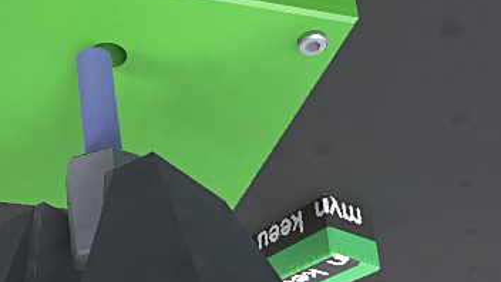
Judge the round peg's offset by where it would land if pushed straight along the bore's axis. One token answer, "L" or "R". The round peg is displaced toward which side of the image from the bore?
L

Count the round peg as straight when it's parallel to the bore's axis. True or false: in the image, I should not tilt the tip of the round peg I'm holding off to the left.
True

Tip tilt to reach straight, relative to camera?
4° away from the camera.
